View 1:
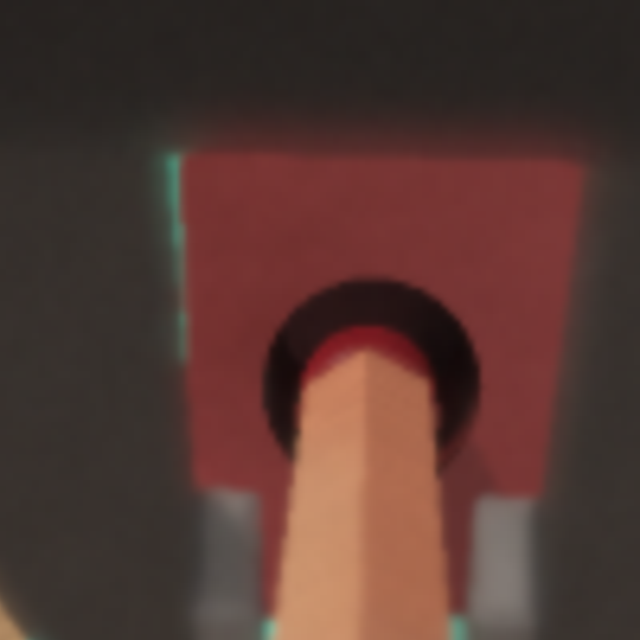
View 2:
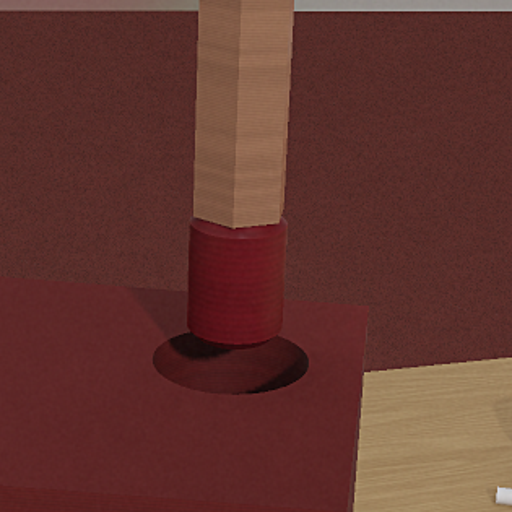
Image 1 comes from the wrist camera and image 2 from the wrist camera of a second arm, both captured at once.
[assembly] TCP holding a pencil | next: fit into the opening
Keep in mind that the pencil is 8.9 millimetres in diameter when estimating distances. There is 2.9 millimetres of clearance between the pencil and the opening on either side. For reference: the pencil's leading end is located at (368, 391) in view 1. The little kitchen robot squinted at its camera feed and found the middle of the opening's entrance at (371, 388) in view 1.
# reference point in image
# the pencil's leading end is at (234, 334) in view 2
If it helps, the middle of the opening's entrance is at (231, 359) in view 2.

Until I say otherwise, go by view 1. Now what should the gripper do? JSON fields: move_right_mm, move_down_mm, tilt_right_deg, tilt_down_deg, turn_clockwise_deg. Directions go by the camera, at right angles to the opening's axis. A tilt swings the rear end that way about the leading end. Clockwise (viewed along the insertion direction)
{"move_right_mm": 0.2, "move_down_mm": 0.2, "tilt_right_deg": 0, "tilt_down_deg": 0, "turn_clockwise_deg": 0}
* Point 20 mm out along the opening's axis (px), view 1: (370, 434)
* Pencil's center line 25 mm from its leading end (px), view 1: (367, 451)
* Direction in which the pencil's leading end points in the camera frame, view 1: [0.02, -0.28, 0.96]
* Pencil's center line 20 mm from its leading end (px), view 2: (242, 130)
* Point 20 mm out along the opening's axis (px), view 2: (239, 159)
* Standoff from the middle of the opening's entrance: 2.8 mm
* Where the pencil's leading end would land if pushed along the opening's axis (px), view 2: (233, 360)
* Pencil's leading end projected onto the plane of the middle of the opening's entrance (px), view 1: (368, 385)

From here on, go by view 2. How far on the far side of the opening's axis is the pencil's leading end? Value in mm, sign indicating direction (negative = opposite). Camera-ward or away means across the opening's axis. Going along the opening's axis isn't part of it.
-0.2

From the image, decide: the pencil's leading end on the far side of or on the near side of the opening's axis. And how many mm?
Near side, 0.2 mm
